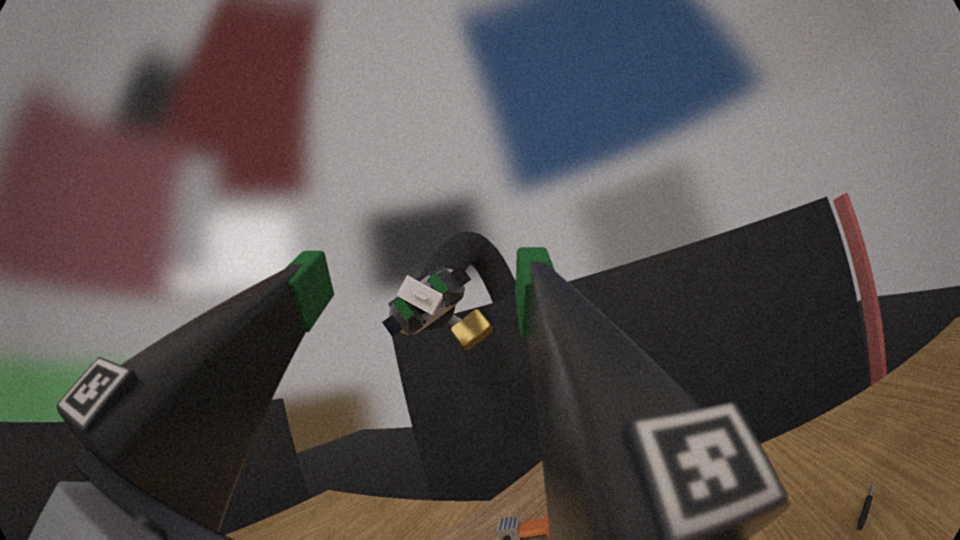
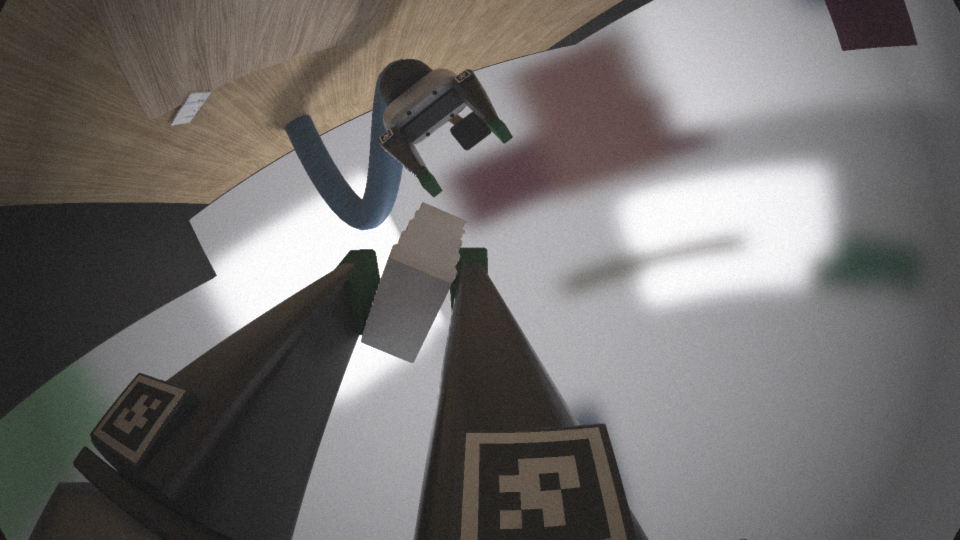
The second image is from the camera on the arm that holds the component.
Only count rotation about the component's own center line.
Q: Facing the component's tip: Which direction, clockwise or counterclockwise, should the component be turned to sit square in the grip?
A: Clockwise

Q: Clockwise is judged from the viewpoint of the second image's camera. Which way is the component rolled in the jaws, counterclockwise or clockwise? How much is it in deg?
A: Clockwise, 26°
